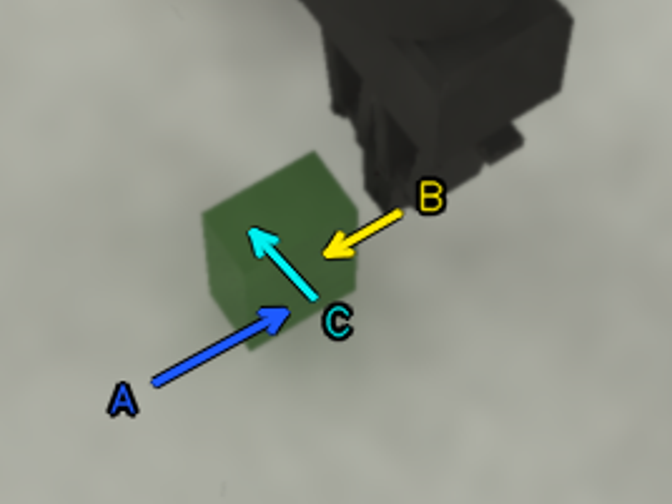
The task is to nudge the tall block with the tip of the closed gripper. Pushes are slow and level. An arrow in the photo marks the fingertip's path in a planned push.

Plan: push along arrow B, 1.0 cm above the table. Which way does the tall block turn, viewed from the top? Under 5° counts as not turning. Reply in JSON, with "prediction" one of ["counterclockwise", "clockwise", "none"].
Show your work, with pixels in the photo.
The push goes from (398, 213) to (327, 253).
In the photo, it goes mostly left.
The center of mass is at (281, 253). Projected to the push's height, it's at (282, 279).
The push's line passes through the center of mass.
Pushing left, through the center of mass, slides it with almost no turn.
Answer: {"prediction": "none"}
